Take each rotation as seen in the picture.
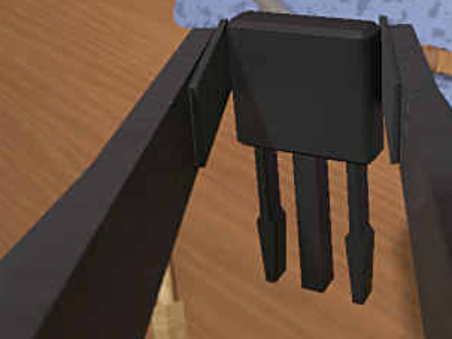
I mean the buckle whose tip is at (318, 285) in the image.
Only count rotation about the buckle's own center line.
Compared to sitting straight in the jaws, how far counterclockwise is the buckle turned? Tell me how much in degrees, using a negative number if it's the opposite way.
-24.1
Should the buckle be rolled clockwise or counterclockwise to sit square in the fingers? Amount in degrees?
24.1° counterclockwise
